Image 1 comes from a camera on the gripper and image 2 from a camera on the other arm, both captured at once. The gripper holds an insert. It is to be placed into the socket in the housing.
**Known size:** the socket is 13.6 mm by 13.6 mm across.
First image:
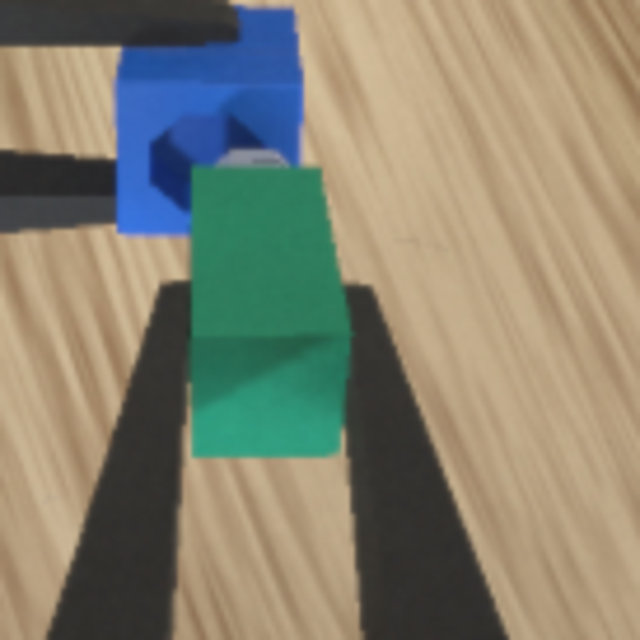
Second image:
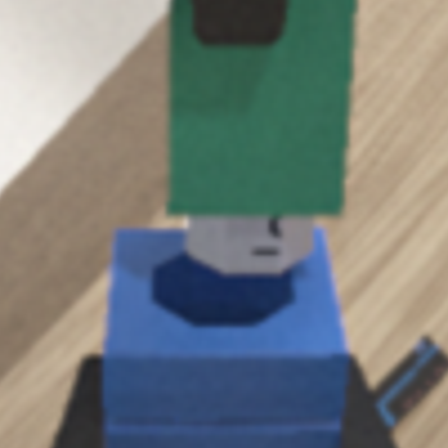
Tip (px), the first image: (250,191)
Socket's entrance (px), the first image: (208,164)
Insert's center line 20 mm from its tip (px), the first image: (259,294)
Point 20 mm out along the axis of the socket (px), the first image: (205,263)
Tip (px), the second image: (248,242)
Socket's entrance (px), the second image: (222,285)
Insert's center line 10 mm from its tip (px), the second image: (252,152)
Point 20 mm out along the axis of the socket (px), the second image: (227,98)
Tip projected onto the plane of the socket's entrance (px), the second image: (248,256)
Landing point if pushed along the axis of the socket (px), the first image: (250,184)
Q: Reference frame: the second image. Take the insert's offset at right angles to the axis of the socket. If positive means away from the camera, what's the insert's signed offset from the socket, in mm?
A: +5.2 mm
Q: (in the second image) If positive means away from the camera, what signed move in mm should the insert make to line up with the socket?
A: -5.2 mm
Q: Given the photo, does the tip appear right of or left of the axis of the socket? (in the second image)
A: Right
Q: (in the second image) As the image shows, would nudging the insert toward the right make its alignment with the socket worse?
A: Yes
